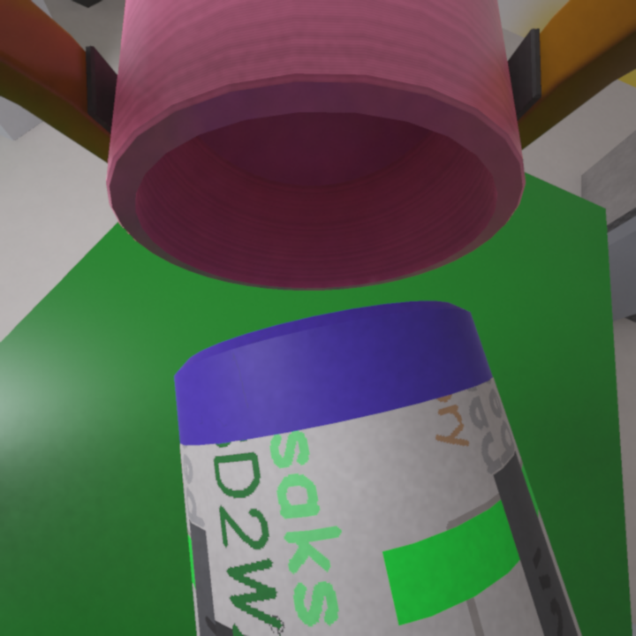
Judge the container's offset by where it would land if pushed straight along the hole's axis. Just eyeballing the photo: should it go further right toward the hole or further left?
It should go further left.
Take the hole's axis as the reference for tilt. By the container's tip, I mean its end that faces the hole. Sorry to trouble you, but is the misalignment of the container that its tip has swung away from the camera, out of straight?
Yes
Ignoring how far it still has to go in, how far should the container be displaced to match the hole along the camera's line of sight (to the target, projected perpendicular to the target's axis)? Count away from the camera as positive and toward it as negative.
-8.4 mm
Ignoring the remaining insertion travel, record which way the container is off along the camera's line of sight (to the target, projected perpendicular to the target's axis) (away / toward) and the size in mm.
Away, 8.4 mm
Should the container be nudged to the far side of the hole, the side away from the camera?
No
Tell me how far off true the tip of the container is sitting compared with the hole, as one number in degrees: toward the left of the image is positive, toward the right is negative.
10°
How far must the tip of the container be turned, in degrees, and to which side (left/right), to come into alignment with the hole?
10 degrees, right
